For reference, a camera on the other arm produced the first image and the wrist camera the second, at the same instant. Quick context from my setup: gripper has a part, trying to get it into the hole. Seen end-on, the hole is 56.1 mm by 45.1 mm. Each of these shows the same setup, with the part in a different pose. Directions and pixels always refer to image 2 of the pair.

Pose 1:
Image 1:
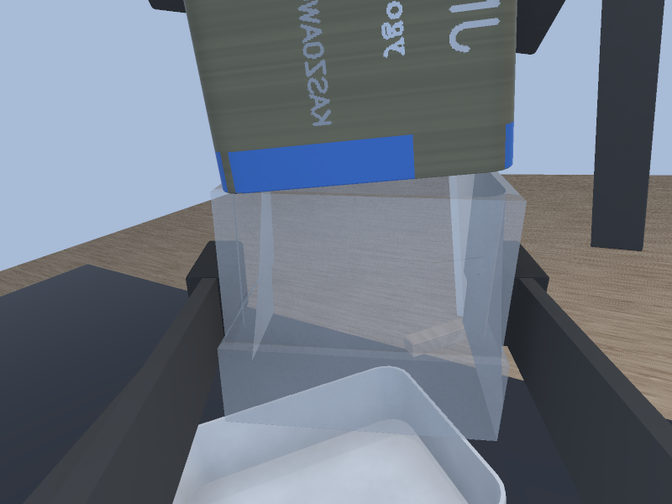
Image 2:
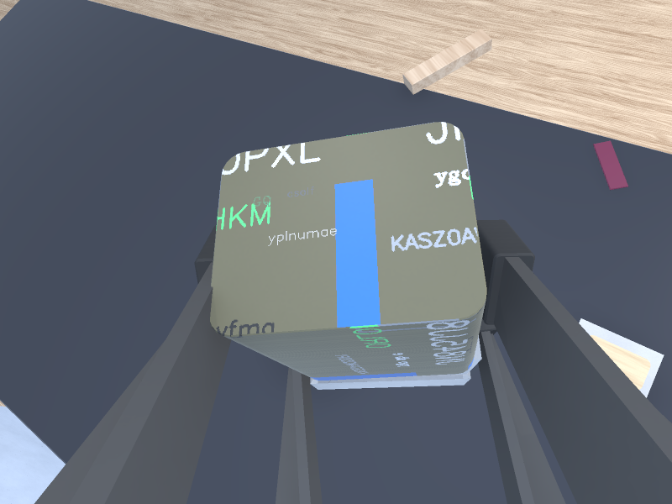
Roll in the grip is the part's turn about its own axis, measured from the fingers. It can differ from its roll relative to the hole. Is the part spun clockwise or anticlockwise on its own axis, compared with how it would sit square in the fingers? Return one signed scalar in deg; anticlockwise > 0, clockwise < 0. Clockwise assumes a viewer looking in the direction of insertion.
0
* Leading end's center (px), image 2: (383, 311)
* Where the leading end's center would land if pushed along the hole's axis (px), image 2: (383, 314)

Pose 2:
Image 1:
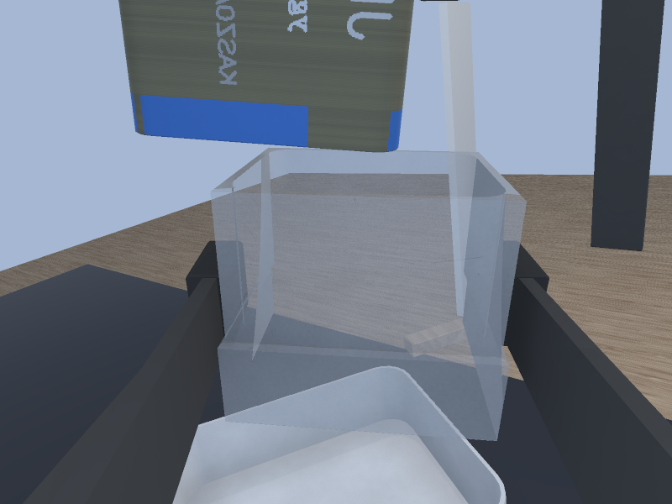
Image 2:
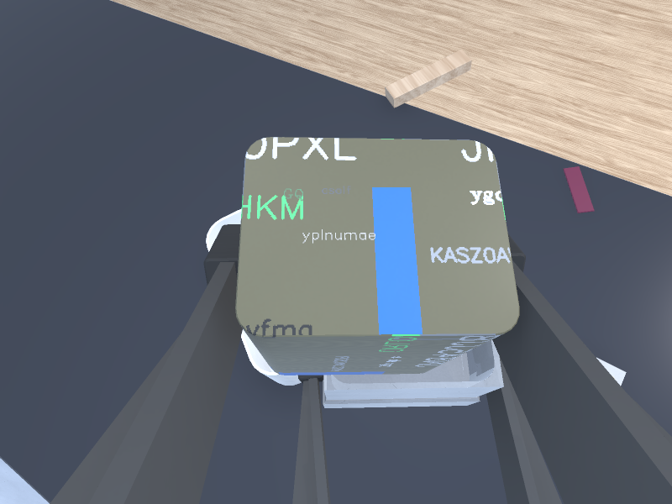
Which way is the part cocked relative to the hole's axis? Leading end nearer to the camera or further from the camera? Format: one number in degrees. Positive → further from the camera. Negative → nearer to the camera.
1
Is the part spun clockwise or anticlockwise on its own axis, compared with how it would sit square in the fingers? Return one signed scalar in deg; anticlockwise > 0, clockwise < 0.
0
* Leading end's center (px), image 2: (350, 308)
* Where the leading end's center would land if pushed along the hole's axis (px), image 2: (350, 316)
